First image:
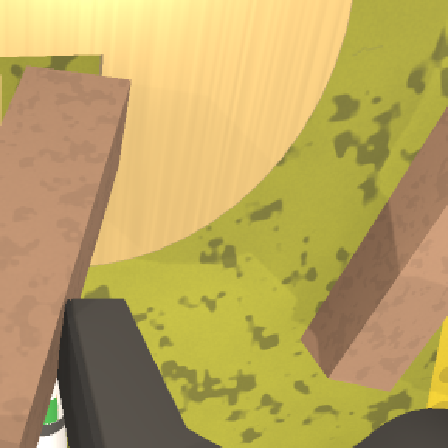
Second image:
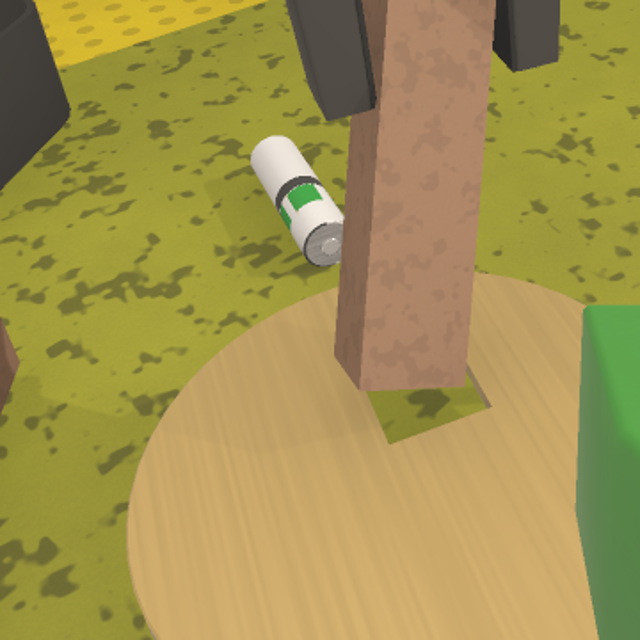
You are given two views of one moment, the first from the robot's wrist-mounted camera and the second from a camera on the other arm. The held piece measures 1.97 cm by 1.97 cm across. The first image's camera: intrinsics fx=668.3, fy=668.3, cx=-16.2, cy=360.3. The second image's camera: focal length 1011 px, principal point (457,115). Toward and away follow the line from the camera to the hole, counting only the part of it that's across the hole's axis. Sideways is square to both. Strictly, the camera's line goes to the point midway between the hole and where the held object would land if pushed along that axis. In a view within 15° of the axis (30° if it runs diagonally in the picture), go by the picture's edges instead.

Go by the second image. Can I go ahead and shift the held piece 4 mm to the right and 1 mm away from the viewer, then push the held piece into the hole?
No. Tilt the held piece's tail end 13° to the left and 26° toward the viewer, pivoting on its tip. Then make that move, and guide it straight in.
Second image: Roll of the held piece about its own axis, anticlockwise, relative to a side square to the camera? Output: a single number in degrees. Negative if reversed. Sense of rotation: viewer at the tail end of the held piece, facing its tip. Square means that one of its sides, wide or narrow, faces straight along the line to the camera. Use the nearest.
18
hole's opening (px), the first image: (50,109)
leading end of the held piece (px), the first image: (75,117)
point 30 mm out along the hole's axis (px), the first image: (66,157)
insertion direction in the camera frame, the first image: [-0.01, -0.58, 0.81]
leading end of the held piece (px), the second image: (397,370)
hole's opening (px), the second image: (422,388)
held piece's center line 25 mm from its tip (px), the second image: (407,239)
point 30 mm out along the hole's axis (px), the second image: (404,267)
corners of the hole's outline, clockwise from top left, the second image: (357,370), (452,337), (492,406), (389,444)
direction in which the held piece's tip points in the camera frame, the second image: [-0.08, 0.99, 0.07]
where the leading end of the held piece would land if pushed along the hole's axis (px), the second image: (401,396)
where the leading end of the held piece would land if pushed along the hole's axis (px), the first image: (71,108)
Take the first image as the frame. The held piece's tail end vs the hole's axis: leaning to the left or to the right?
left
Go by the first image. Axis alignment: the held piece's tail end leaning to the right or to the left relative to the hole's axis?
left
